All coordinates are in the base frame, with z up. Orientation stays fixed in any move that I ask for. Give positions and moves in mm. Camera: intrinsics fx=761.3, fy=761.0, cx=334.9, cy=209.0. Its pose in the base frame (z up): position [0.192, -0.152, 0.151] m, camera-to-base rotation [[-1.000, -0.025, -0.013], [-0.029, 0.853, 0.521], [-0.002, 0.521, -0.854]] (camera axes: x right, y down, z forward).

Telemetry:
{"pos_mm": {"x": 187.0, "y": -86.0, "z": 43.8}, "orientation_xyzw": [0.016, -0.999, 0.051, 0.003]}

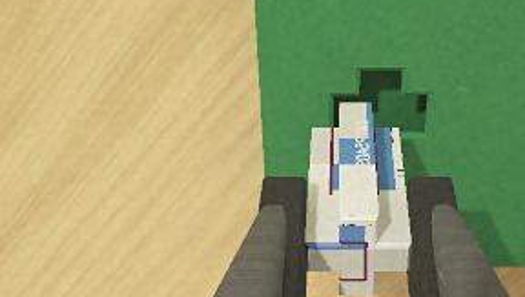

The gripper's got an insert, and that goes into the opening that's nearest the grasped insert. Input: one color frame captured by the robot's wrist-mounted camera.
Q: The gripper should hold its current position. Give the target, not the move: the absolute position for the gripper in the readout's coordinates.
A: {"x": 187.0, "y": -86.0, "z": 43.8}
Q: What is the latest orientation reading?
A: [0.016, -0.999, 0.051, 0.003]
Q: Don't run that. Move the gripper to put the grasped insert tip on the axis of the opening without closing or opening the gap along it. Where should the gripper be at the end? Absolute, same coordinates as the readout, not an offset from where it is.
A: {"x": 182.0, "y": -87.5, "z": 43.8}
